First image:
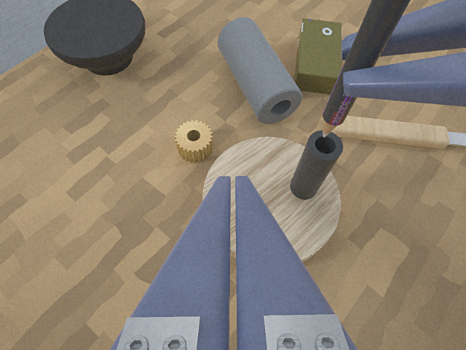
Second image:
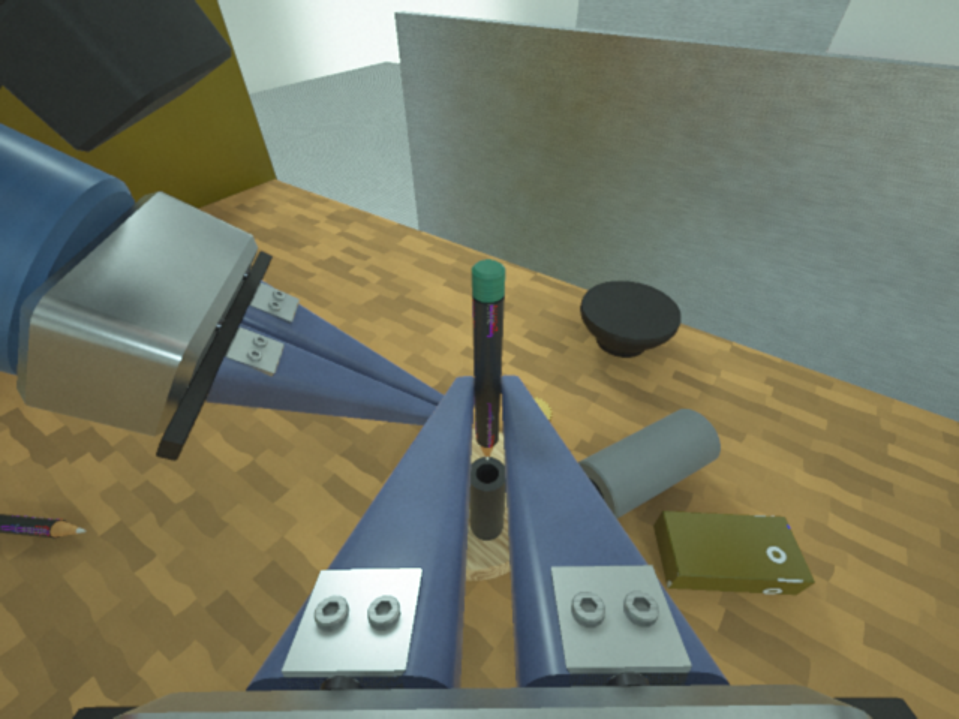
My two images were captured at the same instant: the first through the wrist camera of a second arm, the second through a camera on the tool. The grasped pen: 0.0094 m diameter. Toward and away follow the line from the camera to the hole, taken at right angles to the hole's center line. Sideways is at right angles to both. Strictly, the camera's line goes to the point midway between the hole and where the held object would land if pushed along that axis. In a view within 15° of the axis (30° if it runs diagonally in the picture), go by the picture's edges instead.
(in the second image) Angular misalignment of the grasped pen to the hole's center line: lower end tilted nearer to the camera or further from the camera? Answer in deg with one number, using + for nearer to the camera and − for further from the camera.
0

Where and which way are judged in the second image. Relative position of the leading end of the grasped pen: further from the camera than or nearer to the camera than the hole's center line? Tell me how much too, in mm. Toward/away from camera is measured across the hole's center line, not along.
2.6 mm further
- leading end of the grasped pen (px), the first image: (323, 136)
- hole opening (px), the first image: (325, 144)
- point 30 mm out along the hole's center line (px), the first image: (346, 104)
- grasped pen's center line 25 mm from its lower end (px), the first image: (341, 100)
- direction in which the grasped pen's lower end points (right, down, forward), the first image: [-0.02, 0.45, 0.89]
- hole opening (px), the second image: (487, 473)
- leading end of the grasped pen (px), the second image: (487, 459)
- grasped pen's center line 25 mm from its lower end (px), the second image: (487, 422)
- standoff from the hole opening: 6.9 mm
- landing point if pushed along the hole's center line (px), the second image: (487, 468)
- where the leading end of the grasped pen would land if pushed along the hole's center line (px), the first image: (319, 144)
